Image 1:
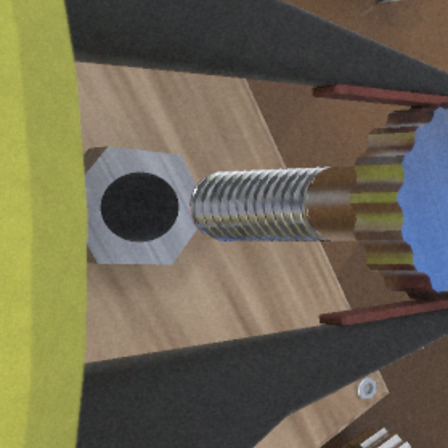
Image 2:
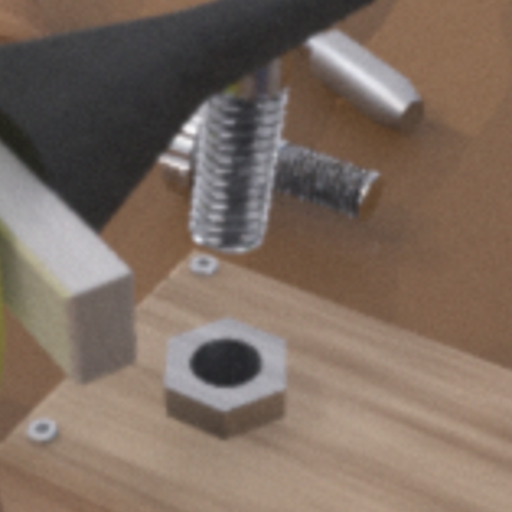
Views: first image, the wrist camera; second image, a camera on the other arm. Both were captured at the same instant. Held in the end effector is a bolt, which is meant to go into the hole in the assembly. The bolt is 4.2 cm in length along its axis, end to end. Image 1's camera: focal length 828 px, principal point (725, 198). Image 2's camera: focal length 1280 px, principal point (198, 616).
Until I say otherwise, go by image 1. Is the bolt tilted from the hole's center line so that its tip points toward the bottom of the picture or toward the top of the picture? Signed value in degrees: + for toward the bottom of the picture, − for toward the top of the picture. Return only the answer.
+1
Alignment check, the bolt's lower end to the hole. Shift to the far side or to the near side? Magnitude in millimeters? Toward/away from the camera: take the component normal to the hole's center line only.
0.0 mm
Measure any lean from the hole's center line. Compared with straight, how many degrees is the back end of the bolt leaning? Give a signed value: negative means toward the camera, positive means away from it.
+9°
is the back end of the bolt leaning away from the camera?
yes
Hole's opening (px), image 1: (141, 207)
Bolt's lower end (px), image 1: (221, 206)
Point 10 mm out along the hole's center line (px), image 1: (175, 206)
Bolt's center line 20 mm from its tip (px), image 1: (330, 204)
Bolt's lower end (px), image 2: (226, 234)
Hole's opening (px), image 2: (226, 362)
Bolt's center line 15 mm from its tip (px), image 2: (241, 127)
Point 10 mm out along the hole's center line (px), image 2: (226, 308)
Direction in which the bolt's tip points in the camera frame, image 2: [-0.11, 0.67, 0.74]
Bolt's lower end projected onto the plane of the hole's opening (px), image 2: (226, 362)
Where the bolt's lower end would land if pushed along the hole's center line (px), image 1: (141, 207)
